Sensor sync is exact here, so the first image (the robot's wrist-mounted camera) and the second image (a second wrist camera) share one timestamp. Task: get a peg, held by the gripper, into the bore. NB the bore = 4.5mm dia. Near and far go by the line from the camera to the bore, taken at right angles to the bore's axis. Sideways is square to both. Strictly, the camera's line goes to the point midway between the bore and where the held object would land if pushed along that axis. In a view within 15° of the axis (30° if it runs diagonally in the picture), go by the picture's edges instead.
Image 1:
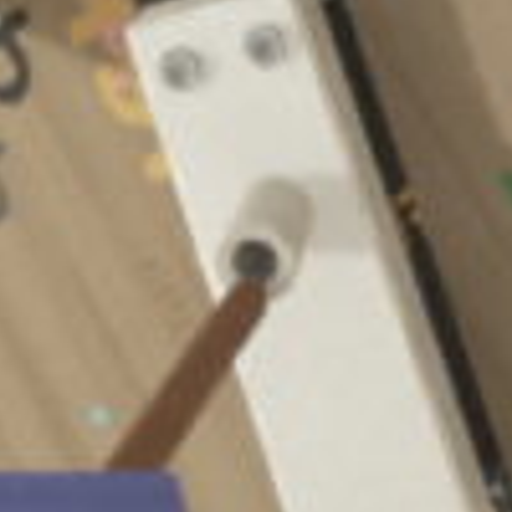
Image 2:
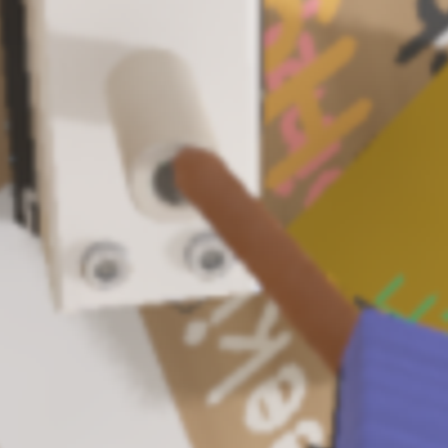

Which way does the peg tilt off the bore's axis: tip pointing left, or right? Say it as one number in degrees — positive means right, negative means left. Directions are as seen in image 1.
6
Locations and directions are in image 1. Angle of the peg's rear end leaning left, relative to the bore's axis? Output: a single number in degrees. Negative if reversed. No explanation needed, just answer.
6
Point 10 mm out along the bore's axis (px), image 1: (241, 297)
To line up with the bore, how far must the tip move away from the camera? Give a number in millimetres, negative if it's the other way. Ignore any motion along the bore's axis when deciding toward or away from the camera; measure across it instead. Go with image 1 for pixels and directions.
-2.3
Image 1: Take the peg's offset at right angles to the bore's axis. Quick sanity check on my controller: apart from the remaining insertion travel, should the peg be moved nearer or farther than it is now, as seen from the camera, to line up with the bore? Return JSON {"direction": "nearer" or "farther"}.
{"direction": "nearer"}
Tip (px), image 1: (254, 290)
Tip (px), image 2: (188, 160)
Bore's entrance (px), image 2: (178, 183)
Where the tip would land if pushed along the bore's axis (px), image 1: (255, 289)
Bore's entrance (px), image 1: (255, 263)
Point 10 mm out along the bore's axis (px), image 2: (196, 246)
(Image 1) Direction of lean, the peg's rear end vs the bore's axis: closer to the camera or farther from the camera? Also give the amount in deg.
11 degrees farther
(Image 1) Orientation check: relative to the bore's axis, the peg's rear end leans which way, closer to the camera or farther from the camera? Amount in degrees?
11 degrees farther
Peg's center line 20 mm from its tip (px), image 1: (187, 388)
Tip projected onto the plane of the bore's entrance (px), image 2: (187, 157)
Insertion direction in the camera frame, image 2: [-0.24, -0.51, 0.82]
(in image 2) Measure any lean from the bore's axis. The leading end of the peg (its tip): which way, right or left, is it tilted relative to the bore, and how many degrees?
Left, 12°
